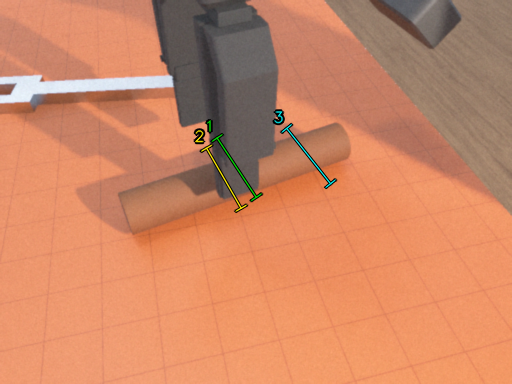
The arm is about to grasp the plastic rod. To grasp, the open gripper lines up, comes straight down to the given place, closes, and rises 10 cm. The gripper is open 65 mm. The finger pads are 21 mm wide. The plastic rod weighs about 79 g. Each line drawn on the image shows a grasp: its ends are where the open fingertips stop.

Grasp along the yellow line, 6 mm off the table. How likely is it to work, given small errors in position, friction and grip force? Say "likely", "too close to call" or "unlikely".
likely
